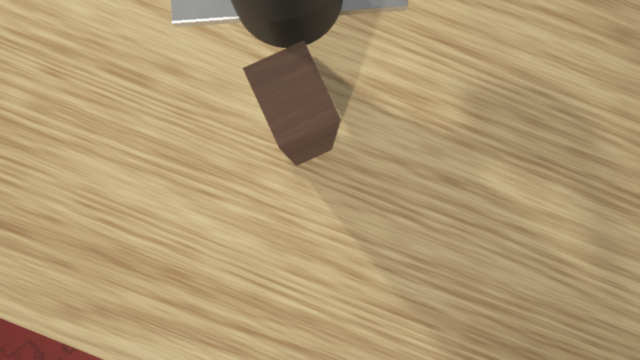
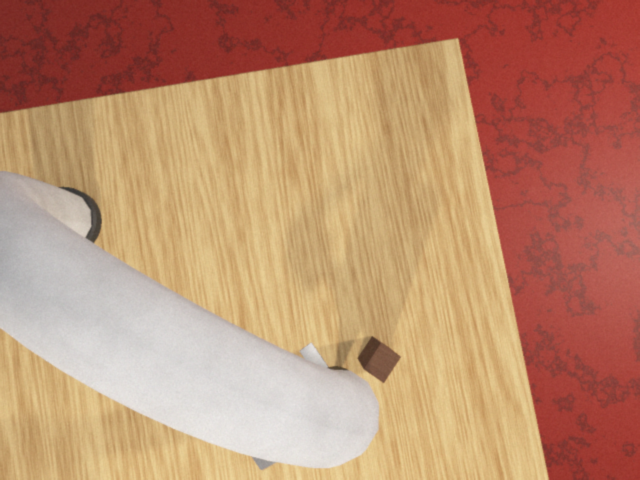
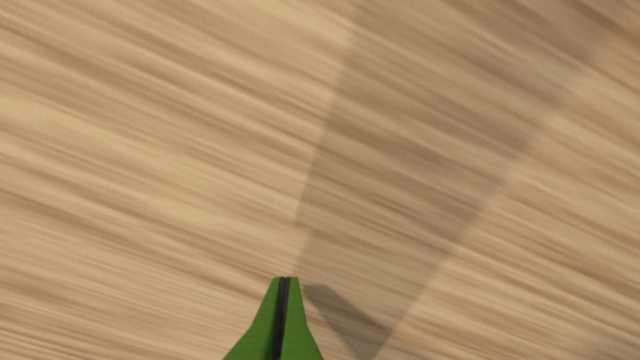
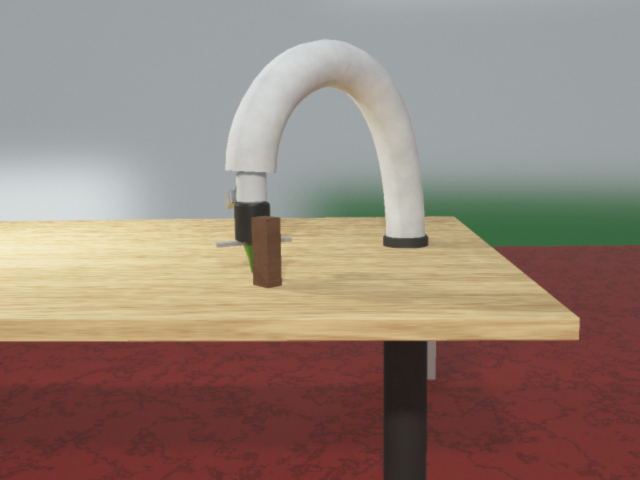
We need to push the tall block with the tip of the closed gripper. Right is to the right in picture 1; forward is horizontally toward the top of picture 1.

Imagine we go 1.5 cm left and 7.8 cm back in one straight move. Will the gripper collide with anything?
Yes.
